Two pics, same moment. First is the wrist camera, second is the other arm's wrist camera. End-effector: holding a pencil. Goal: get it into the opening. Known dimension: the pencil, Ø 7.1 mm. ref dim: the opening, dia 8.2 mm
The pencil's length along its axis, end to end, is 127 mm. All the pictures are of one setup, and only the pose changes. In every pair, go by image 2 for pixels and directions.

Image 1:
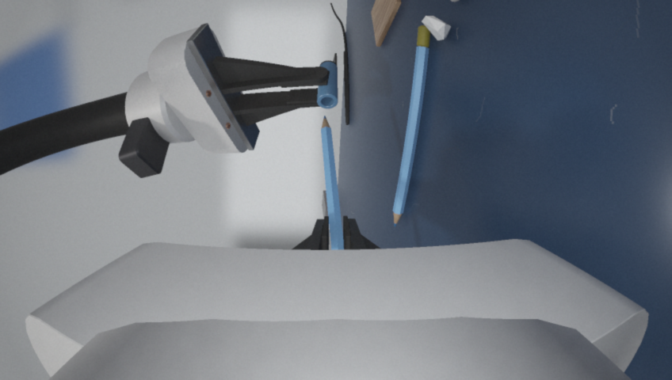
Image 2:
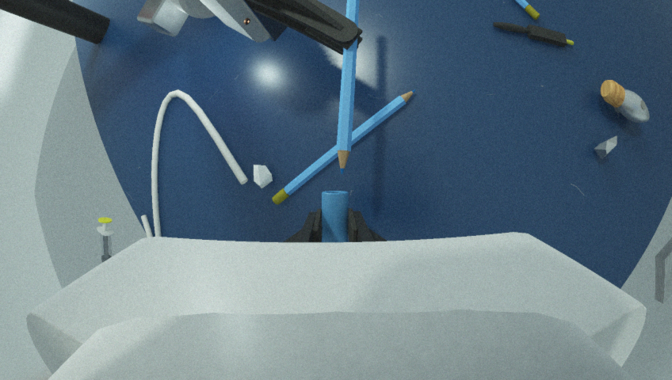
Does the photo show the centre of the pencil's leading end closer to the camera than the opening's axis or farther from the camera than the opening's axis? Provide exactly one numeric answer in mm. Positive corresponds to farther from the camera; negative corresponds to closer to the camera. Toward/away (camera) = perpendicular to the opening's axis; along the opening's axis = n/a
-2
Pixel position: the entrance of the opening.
[335, 192]
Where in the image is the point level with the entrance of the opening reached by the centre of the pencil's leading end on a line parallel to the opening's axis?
[341, 192]

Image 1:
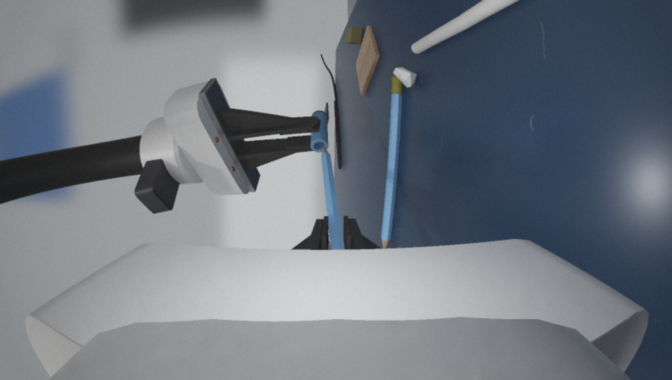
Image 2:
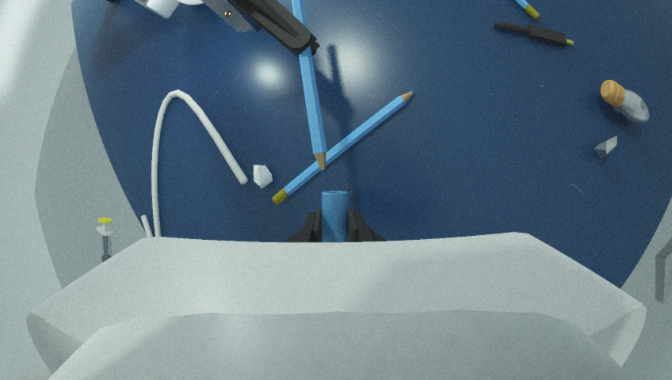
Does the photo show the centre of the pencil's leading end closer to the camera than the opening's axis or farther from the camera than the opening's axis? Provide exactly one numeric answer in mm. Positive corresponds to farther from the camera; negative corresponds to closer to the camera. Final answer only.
5
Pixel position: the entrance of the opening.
[335, 192]
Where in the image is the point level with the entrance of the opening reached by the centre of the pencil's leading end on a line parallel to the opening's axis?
[323, 191]
